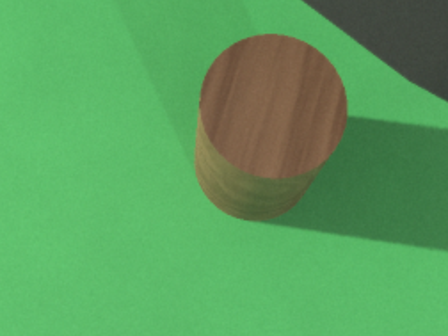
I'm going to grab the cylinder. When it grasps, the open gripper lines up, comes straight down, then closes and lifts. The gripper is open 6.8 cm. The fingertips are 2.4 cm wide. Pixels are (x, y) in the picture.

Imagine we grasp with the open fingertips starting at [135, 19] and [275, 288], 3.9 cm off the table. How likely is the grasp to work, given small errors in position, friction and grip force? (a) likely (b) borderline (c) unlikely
b
